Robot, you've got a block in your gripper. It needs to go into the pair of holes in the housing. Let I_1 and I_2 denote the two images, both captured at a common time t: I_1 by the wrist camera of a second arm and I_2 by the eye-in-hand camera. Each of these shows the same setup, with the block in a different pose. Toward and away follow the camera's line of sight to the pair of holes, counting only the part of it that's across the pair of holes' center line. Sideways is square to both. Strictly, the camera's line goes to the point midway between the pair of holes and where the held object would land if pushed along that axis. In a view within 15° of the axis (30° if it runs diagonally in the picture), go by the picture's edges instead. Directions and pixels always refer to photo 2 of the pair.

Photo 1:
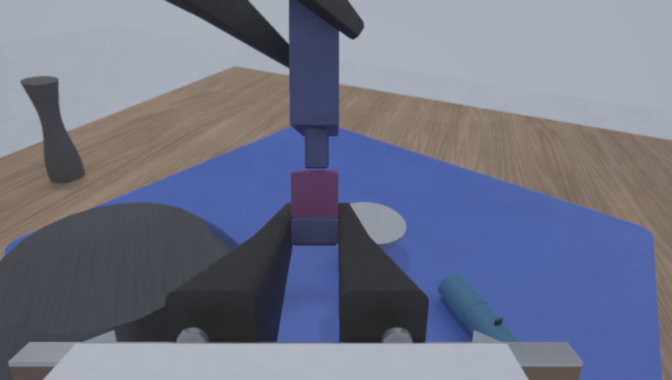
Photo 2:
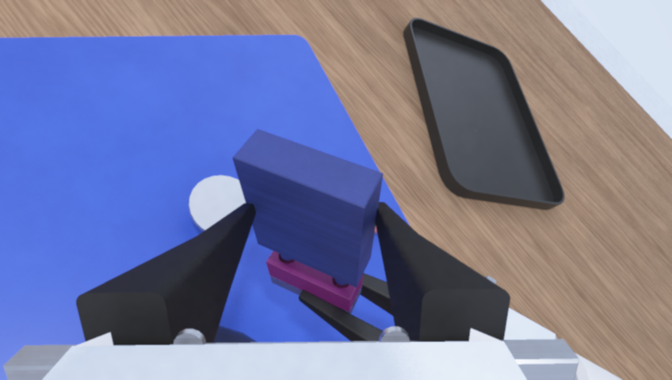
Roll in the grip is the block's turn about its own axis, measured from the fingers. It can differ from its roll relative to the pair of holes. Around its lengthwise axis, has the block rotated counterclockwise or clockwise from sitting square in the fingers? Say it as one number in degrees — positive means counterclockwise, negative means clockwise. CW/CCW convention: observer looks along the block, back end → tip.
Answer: -26
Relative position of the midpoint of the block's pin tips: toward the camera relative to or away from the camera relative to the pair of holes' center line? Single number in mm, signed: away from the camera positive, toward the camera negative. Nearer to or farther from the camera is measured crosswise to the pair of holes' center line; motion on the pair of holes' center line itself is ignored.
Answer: 0.0
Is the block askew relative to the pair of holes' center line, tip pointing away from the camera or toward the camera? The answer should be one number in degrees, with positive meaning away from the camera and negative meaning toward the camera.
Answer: 0
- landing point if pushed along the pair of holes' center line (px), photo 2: [315, 266]
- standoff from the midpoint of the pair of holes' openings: 1.0 mm

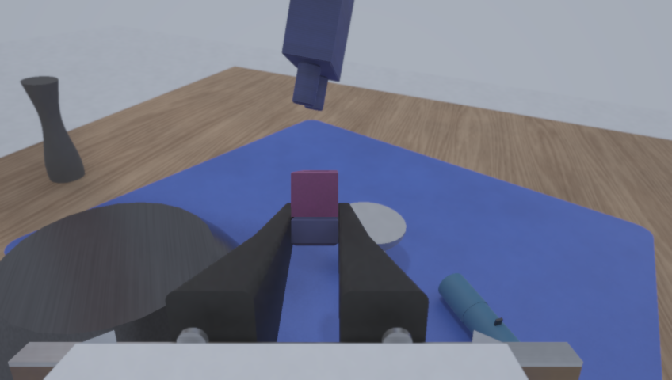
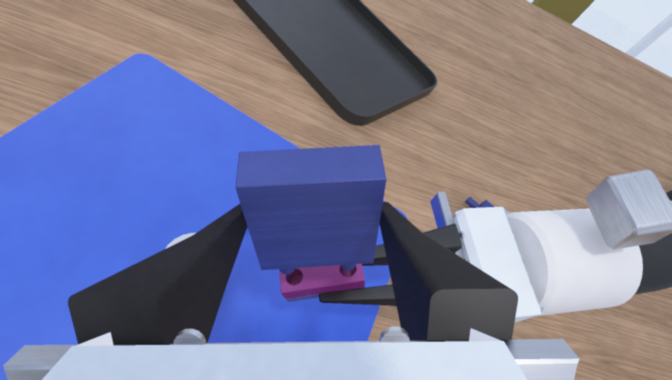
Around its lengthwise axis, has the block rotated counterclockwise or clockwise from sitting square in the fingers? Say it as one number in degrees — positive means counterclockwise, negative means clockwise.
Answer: 3
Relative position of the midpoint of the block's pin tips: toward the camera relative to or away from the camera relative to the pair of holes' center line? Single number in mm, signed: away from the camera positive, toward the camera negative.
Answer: -3.2
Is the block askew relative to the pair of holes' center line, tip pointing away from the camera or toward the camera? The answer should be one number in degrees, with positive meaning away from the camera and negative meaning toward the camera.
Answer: -9
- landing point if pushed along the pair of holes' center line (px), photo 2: [322, 278]
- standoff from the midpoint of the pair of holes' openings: 23.4 mm

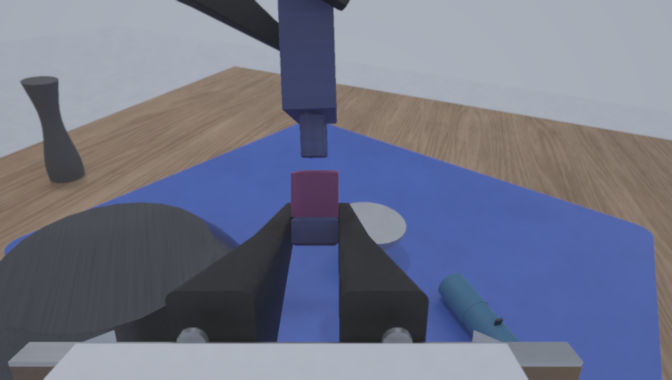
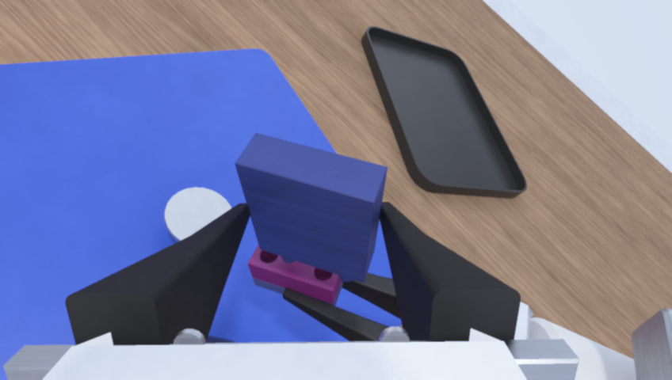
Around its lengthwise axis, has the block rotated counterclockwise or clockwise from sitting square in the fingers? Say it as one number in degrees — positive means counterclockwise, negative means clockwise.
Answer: -20
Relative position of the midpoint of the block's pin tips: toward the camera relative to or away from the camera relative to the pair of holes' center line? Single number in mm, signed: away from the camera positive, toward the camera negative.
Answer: -5.5
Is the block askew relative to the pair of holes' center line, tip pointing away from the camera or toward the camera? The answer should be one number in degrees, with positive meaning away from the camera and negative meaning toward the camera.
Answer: 2
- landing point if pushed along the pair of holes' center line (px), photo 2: [318, 270]
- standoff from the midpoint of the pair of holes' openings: 4.7 mm

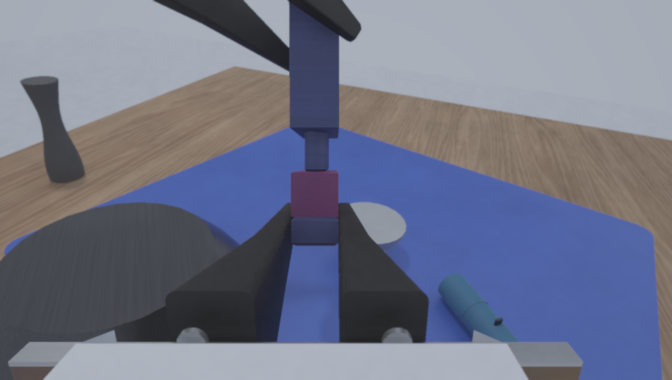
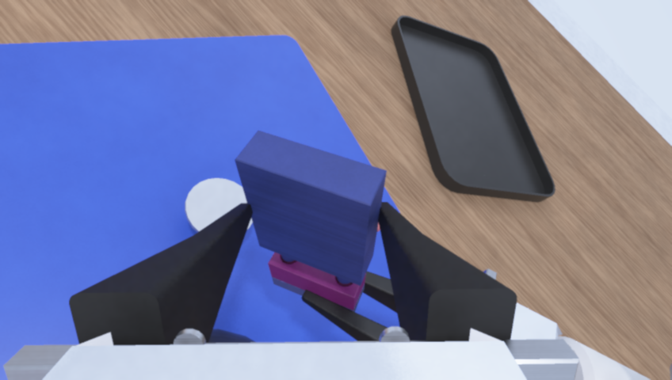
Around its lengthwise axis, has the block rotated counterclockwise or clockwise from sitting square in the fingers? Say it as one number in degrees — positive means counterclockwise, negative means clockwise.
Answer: -24
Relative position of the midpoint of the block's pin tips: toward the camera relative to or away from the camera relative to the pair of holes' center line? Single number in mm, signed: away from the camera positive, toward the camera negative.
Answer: 0.1
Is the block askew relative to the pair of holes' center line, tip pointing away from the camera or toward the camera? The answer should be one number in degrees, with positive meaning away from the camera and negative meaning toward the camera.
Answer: 0
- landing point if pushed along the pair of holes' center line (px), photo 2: [317, 265]
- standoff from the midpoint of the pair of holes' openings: 0.2 mm
